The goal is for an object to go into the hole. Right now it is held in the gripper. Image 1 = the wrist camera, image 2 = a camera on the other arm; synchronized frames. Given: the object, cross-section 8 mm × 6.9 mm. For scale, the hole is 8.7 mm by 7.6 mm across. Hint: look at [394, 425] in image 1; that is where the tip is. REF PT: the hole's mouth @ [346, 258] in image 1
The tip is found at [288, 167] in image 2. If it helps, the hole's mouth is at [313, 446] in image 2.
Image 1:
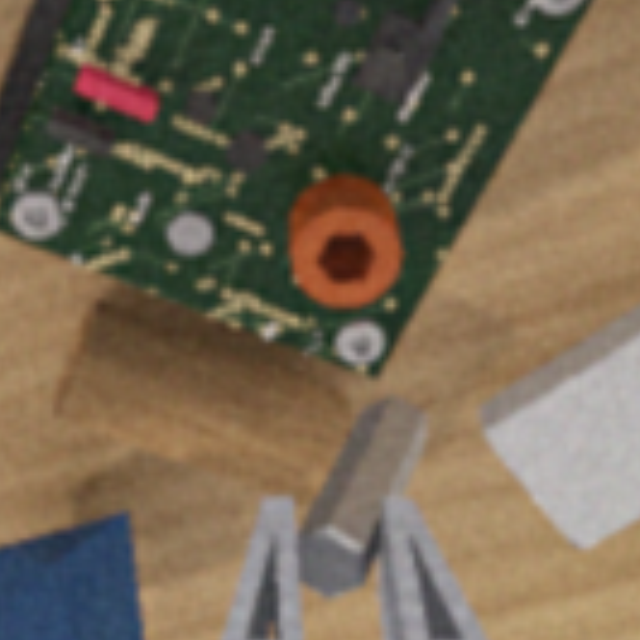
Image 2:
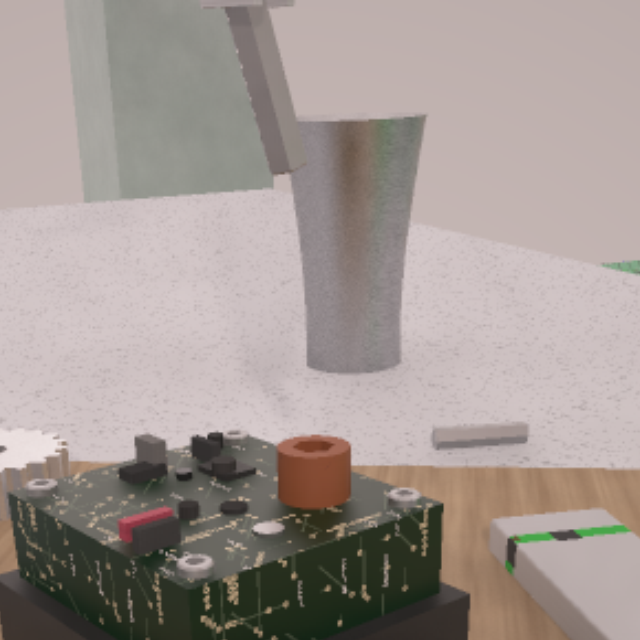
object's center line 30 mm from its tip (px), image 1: [336, 546]
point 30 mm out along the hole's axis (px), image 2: [310, 292]
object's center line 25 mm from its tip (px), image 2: [249, 20]
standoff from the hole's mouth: 51.4 mm
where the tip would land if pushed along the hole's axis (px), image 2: [295, 440]
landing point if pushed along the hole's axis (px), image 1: [364, 223]
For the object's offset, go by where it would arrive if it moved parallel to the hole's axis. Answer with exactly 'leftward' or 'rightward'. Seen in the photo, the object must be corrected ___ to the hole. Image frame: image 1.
leftward
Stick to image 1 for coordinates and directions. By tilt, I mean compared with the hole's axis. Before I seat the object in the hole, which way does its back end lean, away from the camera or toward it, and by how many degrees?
Toward the camera, by 11 degrees.
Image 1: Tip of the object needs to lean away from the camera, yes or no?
No
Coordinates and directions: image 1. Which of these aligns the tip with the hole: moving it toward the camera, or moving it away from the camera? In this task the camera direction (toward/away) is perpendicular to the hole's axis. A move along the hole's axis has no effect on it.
away
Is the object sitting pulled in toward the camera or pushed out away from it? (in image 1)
Pulled in toward the camera, 4.7 mm.
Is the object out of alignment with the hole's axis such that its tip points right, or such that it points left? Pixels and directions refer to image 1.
right
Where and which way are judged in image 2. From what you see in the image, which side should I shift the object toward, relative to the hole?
The right
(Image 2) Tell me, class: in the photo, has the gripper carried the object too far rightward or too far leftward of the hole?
It has carried it too far leftward.
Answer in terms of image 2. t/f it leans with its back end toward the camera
true
